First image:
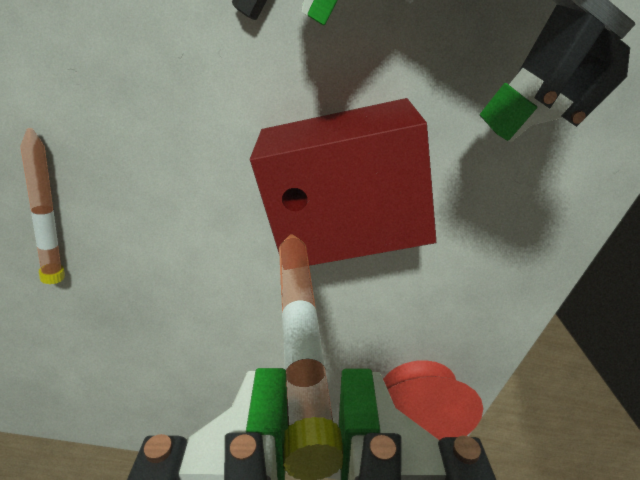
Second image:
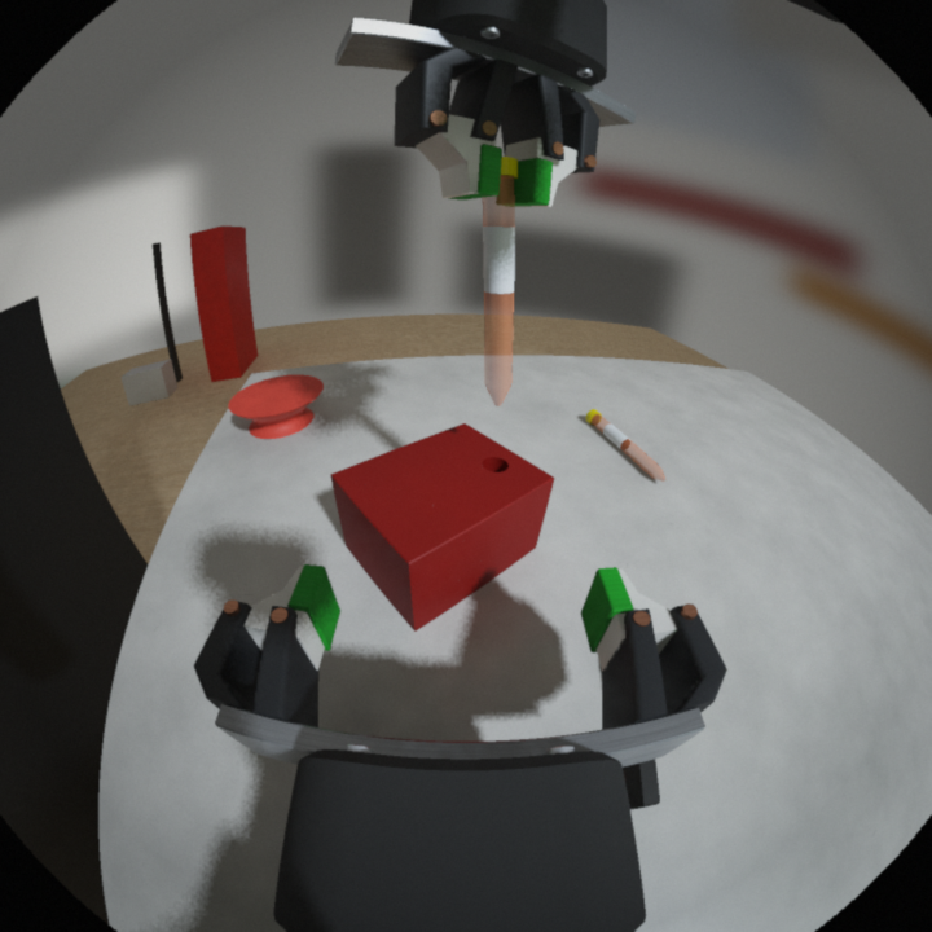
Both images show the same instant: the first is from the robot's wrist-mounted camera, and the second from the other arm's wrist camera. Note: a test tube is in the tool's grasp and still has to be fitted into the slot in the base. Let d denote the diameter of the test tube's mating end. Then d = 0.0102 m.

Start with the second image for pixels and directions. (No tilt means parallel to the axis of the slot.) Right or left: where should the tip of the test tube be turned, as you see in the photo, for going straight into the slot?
left

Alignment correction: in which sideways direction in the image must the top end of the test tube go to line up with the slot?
Right

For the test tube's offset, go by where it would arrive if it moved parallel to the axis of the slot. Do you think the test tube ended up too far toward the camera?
No

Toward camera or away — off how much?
3 mm away from the camera.

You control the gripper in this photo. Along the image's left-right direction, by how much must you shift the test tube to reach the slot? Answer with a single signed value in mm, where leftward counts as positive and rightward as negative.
-2 mm

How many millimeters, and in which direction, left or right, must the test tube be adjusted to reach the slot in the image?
2 mm, right

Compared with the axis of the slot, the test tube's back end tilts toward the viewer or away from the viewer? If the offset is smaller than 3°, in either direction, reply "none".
toward
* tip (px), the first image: [291, 237]
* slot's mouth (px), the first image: [294, 199]
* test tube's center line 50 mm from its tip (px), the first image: [300, 325]
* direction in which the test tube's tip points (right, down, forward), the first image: [-0.11, -0.51, 0.85]
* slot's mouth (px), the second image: [495, 464]
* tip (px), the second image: [497, 404]
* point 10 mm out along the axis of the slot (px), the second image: [497, 444]
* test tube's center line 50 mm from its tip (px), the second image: [499, 277]
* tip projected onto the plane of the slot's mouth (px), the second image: [491, 460]
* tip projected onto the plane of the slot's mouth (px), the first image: [294, 206]
